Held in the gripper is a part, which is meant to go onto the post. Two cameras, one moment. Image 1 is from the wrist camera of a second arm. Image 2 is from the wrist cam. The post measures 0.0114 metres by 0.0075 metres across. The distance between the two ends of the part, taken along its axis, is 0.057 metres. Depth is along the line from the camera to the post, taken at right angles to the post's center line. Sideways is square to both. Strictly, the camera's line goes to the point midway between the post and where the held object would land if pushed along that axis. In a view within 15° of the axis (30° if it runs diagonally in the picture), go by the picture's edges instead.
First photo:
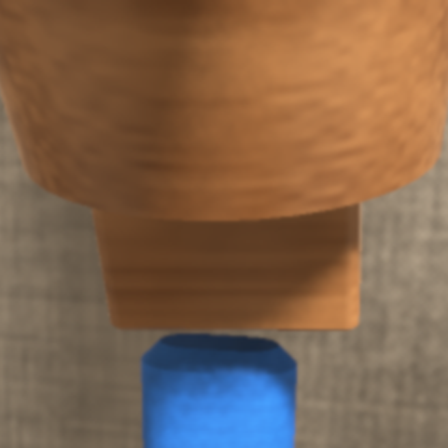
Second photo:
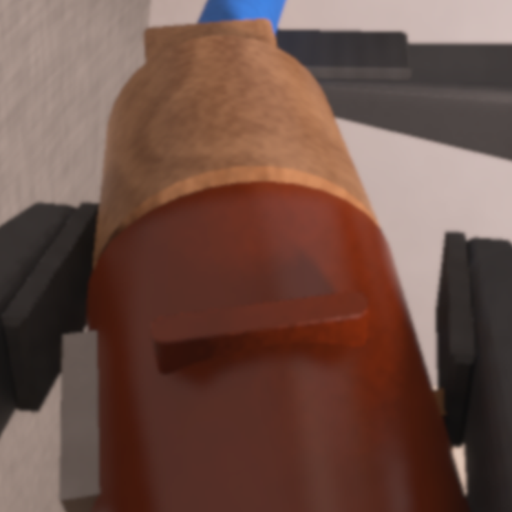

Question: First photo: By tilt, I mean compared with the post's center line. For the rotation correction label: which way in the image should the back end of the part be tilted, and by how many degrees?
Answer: Right, 5°

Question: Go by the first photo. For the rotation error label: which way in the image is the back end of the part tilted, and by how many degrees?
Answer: Left, 5°

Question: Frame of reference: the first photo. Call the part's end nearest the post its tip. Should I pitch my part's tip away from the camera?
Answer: No.

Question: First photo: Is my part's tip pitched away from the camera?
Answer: Yes.

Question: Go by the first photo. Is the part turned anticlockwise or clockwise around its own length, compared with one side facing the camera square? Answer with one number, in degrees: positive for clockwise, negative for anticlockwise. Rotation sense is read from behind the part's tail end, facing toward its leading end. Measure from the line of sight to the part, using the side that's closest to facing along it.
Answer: 8

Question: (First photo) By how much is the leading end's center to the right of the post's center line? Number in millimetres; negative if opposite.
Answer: 1.5

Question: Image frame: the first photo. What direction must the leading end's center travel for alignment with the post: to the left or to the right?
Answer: left

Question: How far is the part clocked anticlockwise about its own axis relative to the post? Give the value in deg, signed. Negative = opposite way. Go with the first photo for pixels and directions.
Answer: 0

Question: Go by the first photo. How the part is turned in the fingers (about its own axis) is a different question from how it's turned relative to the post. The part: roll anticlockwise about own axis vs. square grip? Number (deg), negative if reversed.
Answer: -1

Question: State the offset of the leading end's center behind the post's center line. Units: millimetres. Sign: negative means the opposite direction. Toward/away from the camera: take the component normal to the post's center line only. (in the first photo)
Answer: -0.6
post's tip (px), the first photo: (219, 342)
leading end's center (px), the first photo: (242, 285)
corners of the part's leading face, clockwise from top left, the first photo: (141, 244), (361, 244), (358, 333), (108, 332)
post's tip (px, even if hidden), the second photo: (219, 77)
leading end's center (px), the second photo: (213, 87)
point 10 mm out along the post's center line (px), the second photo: (198, 132)
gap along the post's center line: 4.2 mm
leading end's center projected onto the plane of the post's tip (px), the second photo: (222, 65)
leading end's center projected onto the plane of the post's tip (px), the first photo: (241, 344)
